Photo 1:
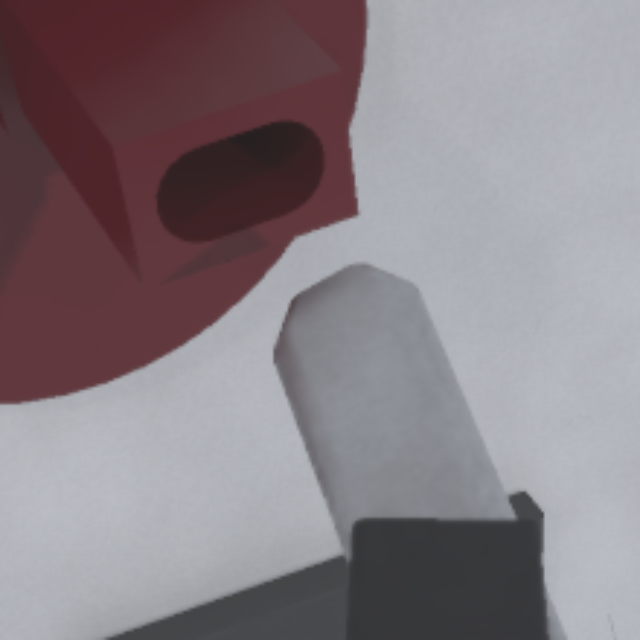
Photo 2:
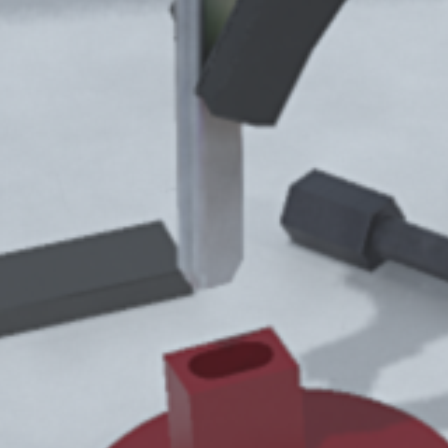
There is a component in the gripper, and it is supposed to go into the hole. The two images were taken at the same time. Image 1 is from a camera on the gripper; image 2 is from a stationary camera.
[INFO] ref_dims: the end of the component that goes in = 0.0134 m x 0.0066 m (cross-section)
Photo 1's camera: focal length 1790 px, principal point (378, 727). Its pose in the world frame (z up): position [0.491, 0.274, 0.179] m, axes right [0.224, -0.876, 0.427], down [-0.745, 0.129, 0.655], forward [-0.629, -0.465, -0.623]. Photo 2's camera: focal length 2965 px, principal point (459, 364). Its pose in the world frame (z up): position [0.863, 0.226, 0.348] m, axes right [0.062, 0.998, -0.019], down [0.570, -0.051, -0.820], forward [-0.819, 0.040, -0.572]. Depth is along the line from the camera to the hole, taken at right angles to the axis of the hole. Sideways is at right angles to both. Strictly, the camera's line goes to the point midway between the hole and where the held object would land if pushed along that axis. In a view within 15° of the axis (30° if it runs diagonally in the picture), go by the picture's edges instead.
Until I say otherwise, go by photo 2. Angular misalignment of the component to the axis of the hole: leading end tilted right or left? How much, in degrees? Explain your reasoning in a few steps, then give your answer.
Leading end at (211, 283)
30 mm back along its center line: (209, 118)
If it were straight, that would be at (199, 137)
The difference has a component of 11.1 px right
At about 5.83 px/mm, that's 11.1 / 5.83 = 1.9 mm
Its rear end leans asin(1.9 / 30) = 4° that way, so its leading end points left
Final answer: Left, 4°
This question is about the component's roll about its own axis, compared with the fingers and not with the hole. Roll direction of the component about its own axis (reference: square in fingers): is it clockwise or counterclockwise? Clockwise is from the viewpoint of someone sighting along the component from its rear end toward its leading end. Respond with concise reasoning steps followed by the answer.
Across its leading end, its midline runs from (194, 288) to (228, 279)
Square in the fingers, that would run from (189, 285) to (233, 282)
So it's rolled about 30° counterclockwise
Final answer: Counterclockwise
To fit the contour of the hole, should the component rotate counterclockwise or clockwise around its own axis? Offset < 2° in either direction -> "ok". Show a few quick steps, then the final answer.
Across its leading end, its midline runs from (194, 288) to (228, 279)
Matched to the hole, that would run from (189, 286) to (232, 281)
So it's rolled about 23° counterclockwise
Final answer: Clockwise
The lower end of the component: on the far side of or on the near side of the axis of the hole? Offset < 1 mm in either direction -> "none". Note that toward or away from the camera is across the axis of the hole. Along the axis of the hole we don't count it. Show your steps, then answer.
Photo 2: leading end at (211, 283), hole at (230, 359)
Photo 1: leading end at (332, 292), hole at (241, 182)
Let g be the gap along the axis, d the offset away from photo 2's camera, and s the offset to the right in photo 2
s ≈ -2.4 mm
In photo 2 it looks 13.6 mm out along the axis: 0.82 g + 0.57 d = 13.6
In photo 1 it looks 0.1 mm across the axis (right is positive): -0.69 d - 0.73 s = 0.1
Solving: g = 14.9 mm, d = 2.4 mm
Final answer: Far side
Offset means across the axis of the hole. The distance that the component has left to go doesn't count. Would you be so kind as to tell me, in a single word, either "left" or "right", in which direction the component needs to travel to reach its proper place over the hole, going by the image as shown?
right
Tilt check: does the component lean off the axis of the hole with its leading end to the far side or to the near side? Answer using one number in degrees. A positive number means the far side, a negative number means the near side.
-16
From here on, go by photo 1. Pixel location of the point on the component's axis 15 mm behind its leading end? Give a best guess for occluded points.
(387, 431)
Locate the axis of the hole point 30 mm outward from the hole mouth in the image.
(391, 365)
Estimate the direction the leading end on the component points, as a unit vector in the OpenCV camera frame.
[-0.30, -0.84, 0.44]
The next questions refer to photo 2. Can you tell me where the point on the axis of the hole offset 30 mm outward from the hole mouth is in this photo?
(220, 217)
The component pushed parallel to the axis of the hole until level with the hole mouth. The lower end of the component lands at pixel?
(217, 353)
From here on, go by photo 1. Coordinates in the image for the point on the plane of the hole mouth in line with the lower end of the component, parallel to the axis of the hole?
(263, 207)
